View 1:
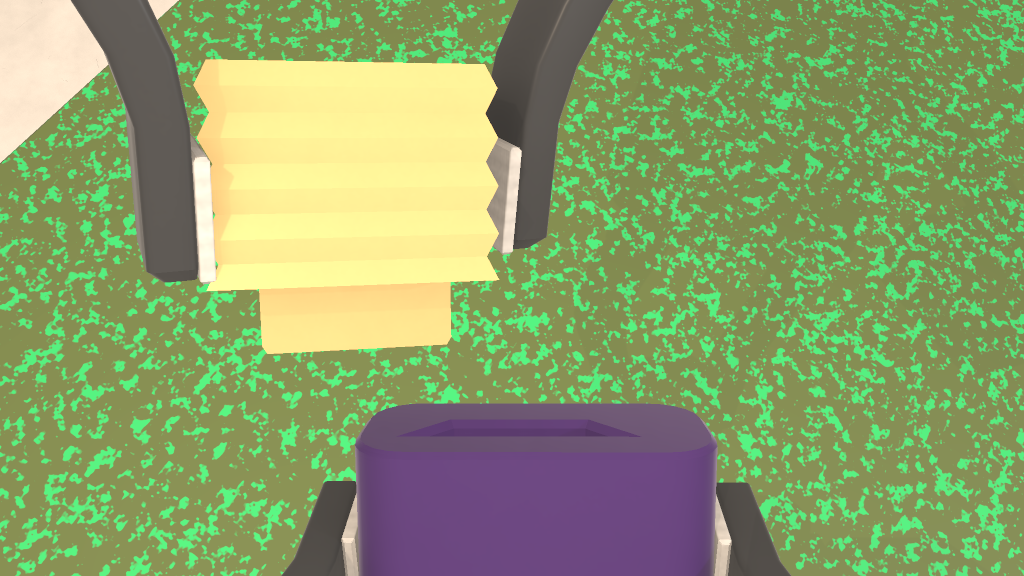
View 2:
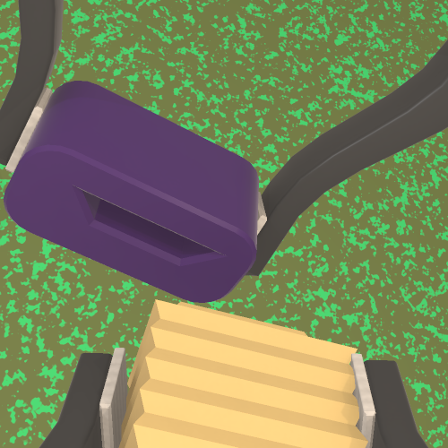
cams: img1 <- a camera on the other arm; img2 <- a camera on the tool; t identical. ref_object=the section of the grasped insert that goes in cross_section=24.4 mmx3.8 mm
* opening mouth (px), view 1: (519, 427)
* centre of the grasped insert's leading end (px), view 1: (358, 346)
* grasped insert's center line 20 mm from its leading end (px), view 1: (353, 195)
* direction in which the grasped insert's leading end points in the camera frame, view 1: [0.01, 0.99, 0.15]
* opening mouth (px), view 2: (143, 234)
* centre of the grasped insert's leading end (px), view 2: (240, 323)
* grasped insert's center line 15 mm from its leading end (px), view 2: (236, 391)
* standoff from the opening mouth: 11.2 mm
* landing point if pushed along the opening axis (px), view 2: (242, 279)
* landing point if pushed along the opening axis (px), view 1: (361, 427)

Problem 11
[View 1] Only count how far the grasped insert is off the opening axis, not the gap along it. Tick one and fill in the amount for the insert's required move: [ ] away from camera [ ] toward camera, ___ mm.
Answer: Toward camera, 2.7 mm

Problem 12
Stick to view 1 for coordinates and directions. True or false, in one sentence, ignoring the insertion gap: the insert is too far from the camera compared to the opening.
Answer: True, it is too far from the camera.

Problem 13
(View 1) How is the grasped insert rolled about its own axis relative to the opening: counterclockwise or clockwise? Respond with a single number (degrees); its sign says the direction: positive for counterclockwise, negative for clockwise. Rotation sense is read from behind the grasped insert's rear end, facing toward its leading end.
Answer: 13

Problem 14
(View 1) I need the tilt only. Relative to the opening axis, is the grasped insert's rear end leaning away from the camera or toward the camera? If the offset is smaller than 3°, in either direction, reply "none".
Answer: none
